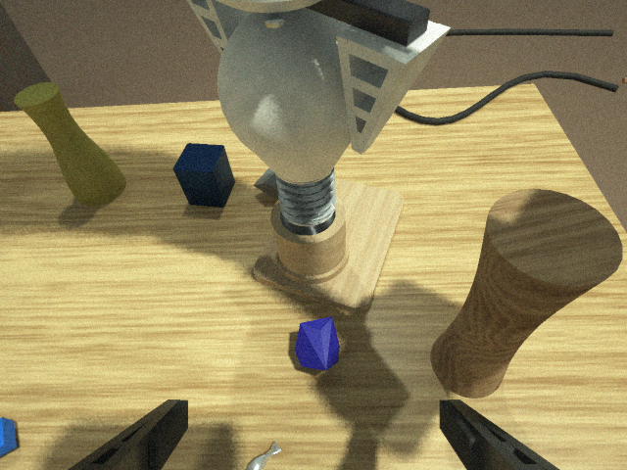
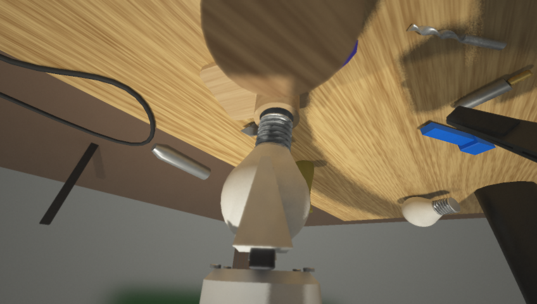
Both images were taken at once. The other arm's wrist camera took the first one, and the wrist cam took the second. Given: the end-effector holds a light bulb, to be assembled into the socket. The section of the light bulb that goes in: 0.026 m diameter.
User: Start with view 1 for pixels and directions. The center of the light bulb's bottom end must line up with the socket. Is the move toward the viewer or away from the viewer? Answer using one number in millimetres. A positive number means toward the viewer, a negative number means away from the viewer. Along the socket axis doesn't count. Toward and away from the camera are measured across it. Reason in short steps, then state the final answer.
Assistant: View 1: leading end at (308, 208), socket at (307, 213)
View 2: leading end at (276, 123), socket at (276, 119)
Let g be the gap along the axis, d the offset away from view 1's camera, and s the offset to the right in view 1
s ≈ 0.6 mm
In view 1 it looks 2.5 mm out along the axis: 0.66 g + 0.75 d = 2.5
In view 2 it looks 0.0 mm across the axis (right is positive): -0.69 d - 0.73 s = 0.0
Solving: g = 4.5 mm, d = -0.6 mm
Answer: -0.6
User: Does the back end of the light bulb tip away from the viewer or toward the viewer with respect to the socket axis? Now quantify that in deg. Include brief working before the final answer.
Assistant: If it were straight, the light bulb would be seen about 42° from end-on
It's seen about 47° from end-on
Its back end leans 47 - 42 = 5° away from the viewer, so its leading end points toward the viewer
Answer: 5° away
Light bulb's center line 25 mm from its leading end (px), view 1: (303, 164)
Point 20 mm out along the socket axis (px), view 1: (304, 183)
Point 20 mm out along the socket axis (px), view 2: (275, 140)
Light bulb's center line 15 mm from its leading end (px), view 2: (273, 139)
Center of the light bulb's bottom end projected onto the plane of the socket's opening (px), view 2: (276, 118)
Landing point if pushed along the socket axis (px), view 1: (309, 214)
